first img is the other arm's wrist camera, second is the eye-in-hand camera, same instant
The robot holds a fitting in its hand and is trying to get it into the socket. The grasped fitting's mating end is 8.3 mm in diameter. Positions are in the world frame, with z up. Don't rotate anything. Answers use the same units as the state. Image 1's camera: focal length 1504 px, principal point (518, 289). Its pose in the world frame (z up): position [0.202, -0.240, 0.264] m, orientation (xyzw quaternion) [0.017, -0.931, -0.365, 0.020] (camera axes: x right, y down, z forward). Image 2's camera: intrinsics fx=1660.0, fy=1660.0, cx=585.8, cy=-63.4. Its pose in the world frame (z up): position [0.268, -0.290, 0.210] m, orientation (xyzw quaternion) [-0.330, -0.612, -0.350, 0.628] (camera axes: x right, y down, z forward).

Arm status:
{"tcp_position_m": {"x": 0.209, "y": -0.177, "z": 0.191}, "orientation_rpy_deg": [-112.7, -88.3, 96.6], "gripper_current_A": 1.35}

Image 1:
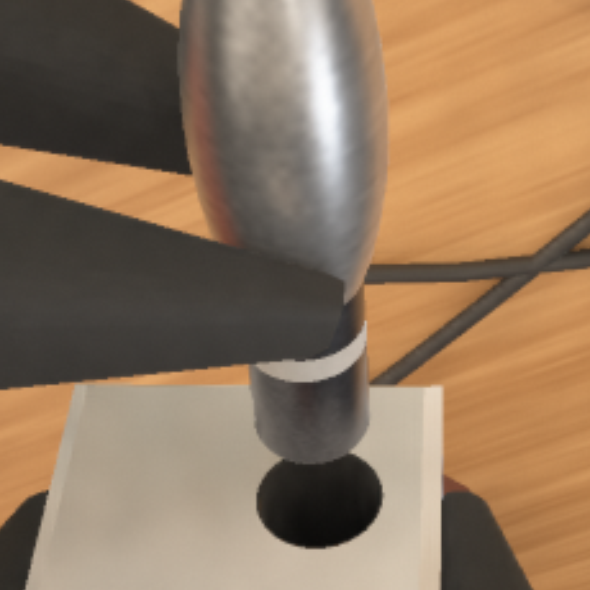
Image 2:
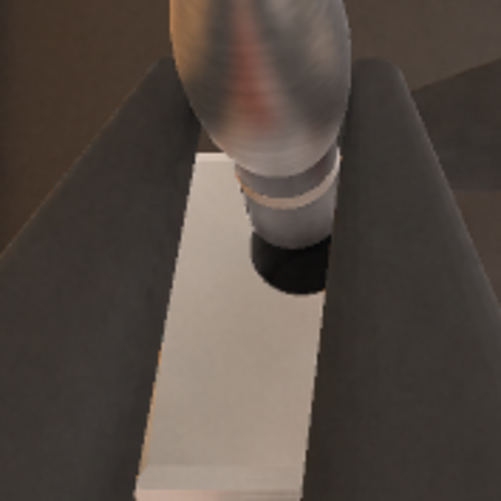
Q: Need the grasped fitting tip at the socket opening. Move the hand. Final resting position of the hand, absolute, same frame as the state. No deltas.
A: {"x": 0.209, "y": -0.168, "z": 0.191}
